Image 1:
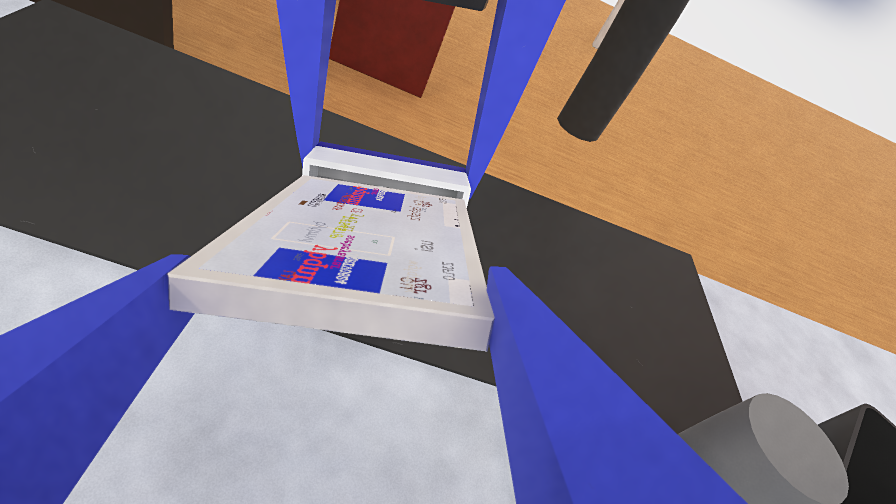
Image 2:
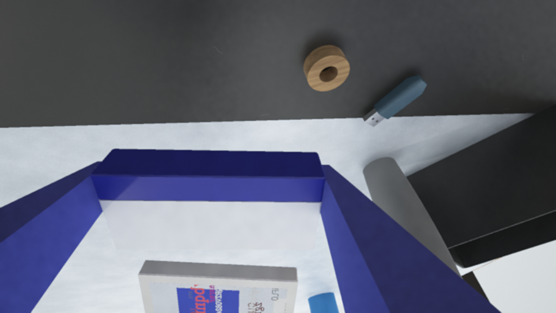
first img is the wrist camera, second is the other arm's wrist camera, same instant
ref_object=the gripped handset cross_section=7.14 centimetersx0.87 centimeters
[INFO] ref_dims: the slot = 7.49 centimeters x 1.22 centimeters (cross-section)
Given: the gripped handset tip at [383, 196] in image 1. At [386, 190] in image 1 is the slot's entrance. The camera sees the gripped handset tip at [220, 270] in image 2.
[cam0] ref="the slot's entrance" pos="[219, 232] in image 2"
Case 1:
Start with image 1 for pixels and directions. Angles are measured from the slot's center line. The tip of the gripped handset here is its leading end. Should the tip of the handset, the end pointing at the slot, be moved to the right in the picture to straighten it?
No
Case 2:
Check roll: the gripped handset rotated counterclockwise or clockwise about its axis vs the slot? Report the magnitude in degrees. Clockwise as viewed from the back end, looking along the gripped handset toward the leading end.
2 deg counterclockwise
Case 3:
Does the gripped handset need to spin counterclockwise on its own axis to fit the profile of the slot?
No
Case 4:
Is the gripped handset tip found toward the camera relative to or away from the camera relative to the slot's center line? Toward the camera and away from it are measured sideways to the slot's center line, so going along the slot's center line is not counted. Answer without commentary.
Toward
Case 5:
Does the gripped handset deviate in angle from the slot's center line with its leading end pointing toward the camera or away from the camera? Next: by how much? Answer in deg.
5 deg away
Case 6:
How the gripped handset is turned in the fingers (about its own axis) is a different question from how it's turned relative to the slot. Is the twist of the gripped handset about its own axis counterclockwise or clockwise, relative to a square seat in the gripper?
Clockwise
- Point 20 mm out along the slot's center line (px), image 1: [383, 204]
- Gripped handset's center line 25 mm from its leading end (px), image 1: [377, 211]
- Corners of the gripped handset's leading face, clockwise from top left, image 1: [304, 176], [462, 200], [459, 216], [303, 193]
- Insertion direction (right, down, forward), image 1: [-0.03, -0.42, 0.91]
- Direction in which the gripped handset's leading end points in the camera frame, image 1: [-0.02, -0.33, 0.94]
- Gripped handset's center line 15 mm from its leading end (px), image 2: [220, 292]
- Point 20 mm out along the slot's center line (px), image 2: [221, 263]
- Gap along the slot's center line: 20.2 mm
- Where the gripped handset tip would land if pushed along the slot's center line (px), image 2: [217, 238]
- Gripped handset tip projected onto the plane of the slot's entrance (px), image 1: [386, 183]
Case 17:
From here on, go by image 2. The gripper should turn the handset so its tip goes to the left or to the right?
So the tip goes to the left.
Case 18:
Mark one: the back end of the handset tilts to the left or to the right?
left
